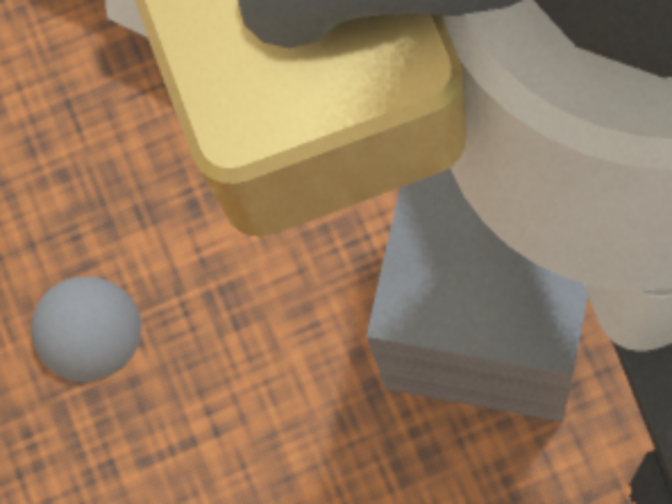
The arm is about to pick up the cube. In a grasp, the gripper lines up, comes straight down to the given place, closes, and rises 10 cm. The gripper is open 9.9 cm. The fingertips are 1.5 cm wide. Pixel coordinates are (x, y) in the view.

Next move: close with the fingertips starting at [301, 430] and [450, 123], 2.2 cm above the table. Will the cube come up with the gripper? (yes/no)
no
